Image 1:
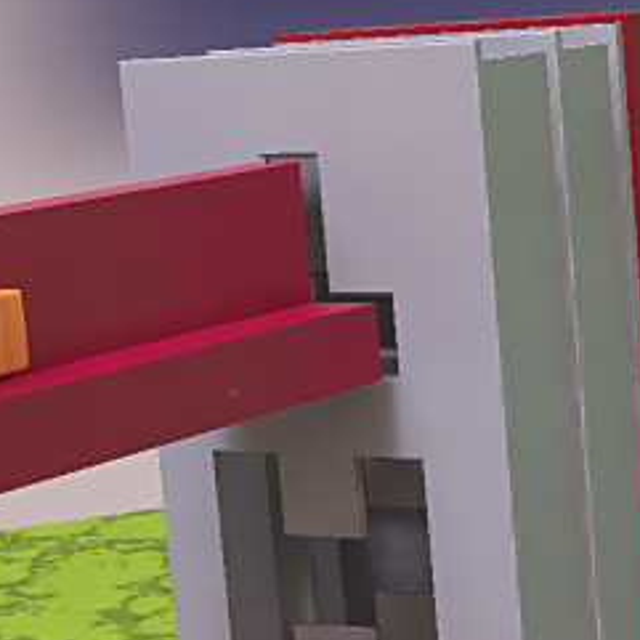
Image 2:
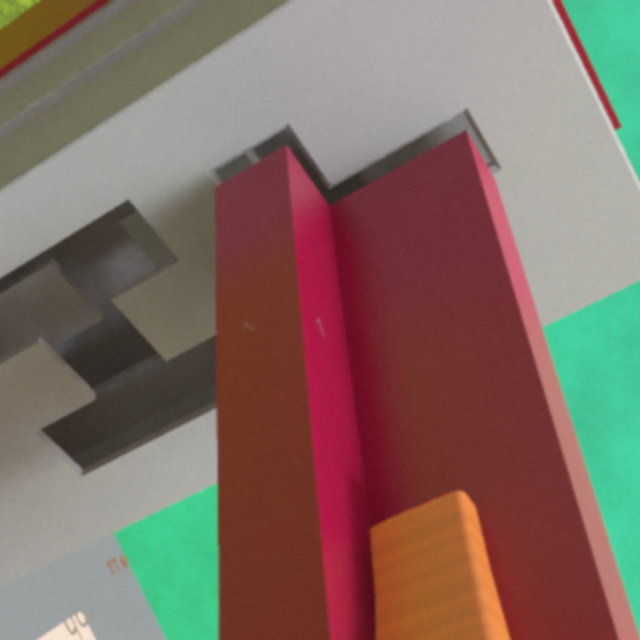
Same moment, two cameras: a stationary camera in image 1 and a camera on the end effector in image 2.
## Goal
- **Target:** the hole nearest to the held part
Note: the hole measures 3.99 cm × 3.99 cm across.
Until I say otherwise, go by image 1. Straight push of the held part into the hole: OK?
Yes. It's lined up and straight, so slide it straight in.
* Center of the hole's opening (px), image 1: (297, 267)
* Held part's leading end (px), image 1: (288, 270)
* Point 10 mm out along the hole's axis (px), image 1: (264, 274)
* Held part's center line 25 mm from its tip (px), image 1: (201, 290)
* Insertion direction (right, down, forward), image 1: [0.53, -0.18, 0.83]
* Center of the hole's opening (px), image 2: (373, 201)
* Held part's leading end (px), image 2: (374, 210)
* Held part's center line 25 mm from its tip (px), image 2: (389, 297)
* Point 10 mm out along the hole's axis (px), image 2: (379, 233)
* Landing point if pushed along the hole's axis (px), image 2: (372, 201)
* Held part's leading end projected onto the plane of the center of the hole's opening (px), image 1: (297, 268)

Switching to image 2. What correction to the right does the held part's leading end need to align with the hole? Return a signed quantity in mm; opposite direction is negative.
0.2
